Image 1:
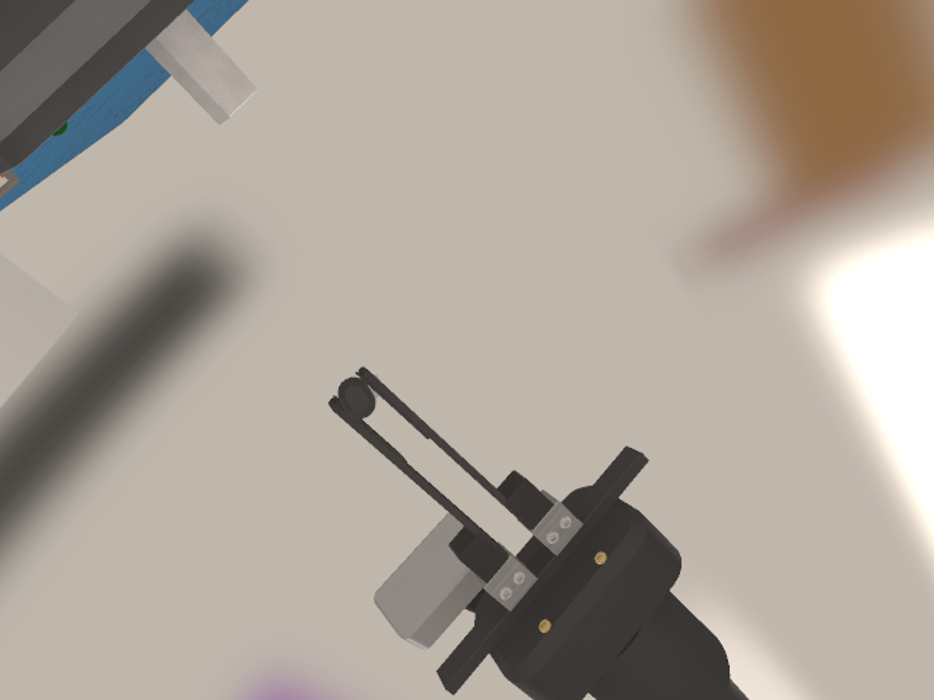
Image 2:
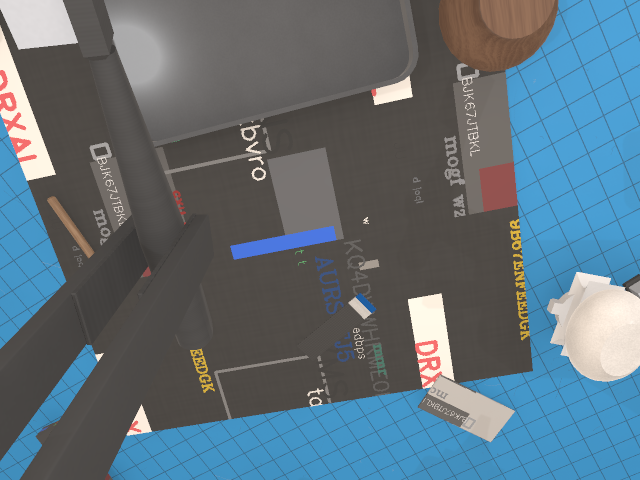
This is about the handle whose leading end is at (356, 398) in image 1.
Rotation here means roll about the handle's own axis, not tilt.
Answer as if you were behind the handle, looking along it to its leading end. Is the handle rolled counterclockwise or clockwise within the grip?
counterclockwise
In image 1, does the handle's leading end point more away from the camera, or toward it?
toward
